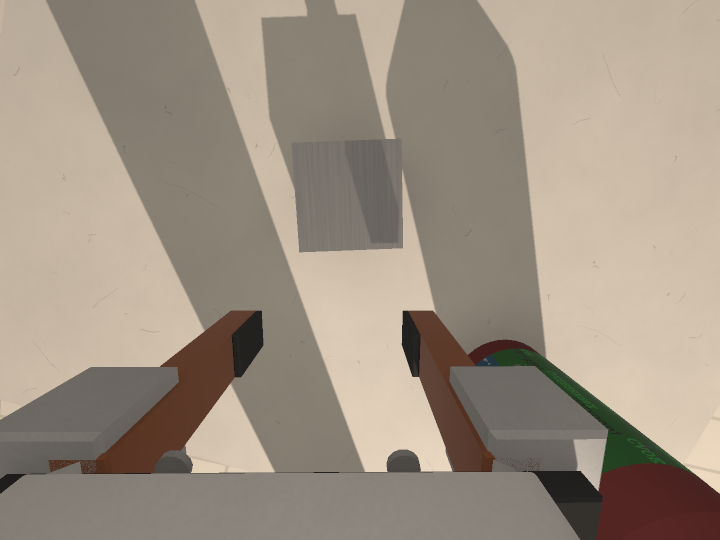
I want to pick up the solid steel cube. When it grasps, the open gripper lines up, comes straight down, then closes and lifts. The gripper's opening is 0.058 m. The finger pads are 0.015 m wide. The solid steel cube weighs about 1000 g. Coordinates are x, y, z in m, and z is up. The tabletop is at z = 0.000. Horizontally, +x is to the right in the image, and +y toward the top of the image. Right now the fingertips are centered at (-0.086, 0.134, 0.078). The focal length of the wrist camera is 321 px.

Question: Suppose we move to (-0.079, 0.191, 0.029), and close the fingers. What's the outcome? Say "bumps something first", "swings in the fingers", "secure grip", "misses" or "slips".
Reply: secure grip

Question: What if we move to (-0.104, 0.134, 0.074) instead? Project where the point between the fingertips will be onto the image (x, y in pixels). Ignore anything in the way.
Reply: (289, 325)

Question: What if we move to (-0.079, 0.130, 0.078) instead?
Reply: (347, 337)
